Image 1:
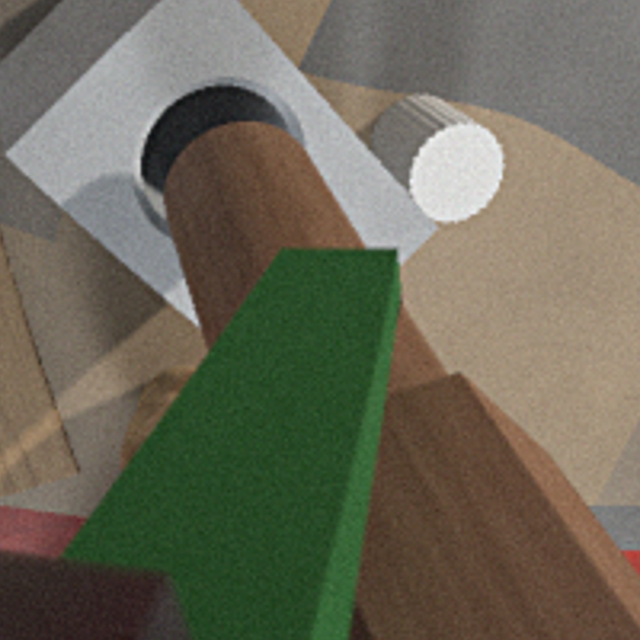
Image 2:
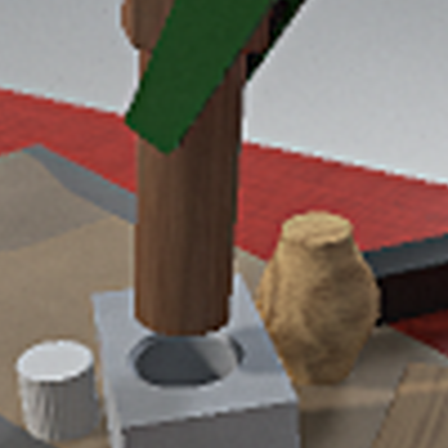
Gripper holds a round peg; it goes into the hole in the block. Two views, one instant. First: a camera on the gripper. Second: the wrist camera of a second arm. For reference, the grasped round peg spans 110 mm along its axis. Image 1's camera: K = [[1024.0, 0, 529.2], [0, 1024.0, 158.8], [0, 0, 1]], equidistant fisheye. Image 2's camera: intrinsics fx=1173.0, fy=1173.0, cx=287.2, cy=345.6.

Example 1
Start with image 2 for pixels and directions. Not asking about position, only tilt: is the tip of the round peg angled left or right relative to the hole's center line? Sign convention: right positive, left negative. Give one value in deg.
-6
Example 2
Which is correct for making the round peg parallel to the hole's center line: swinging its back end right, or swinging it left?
left
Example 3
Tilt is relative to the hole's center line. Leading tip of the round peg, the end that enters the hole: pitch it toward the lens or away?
Away
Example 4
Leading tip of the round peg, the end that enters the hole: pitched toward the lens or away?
Toward the lens
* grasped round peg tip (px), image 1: [241, 194]
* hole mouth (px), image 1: [220, 165]
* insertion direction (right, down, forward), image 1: [-0.51, -0.33, 0.79]
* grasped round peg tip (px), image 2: [182, 313]
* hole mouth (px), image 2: [185, 355]
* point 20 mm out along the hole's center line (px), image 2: [180, 289]
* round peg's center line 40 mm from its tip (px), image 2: [188, 167]
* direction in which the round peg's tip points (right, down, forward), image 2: [-0.08, 0.87, 0.49]
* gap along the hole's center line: 12.8 mm
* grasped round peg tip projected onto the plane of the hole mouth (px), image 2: [185, 355]
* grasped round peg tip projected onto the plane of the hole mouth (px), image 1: [220, 166]
